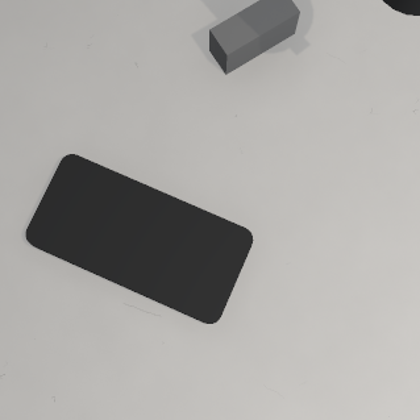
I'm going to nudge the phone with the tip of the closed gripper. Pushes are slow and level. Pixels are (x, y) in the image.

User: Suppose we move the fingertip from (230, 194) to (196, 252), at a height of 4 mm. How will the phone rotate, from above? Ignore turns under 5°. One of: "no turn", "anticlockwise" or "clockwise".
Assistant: clockwise
